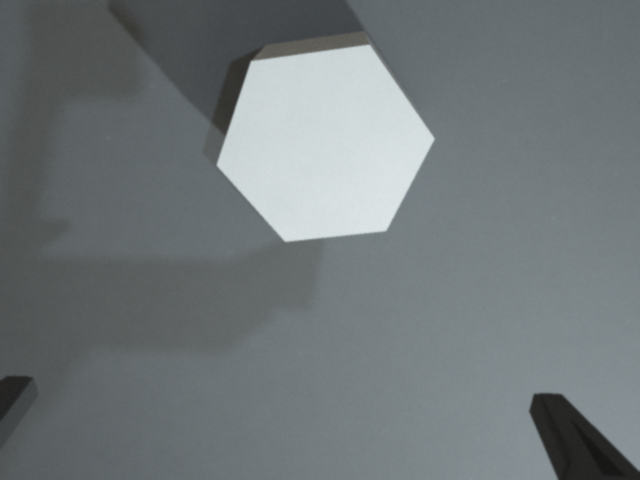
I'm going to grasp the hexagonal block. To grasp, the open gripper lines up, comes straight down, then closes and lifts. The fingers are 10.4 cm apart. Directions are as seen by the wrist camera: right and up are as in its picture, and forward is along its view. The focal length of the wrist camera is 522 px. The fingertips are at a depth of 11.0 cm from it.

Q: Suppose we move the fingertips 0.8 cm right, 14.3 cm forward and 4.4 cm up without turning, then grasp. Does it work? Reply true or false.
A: false
